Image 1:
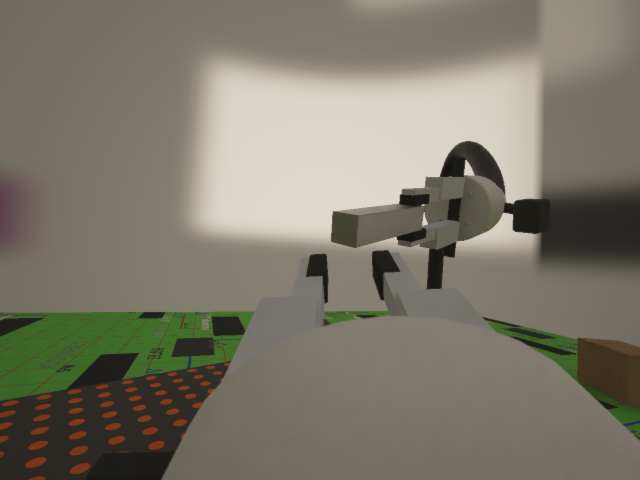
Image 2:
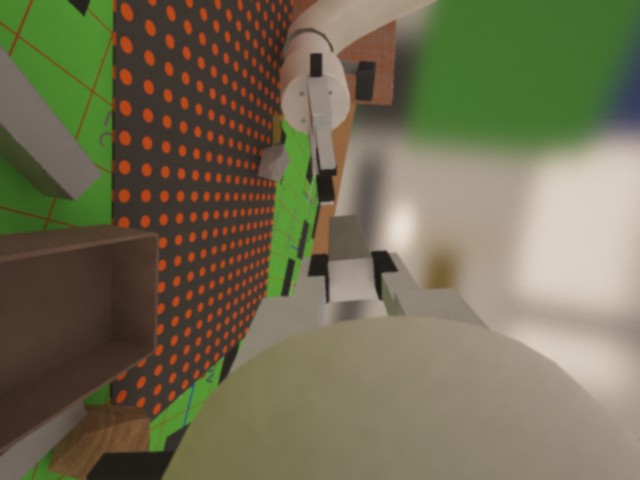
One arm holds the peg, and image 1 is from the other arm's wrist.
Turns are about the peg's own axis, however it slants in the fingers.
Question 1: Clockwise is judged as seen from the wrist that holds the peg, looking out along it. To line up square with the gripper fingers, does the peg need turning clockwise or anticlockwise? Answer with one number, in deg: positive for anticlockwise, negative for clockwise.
-2
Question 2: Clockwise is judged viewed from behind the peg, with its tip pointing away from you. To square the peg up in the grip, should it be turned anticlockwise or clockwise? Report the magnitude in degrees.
2° clockwise
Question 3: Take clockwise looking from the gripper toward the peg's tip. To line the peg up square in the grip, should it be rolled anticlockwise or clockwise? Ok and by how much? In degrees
2° clockwise
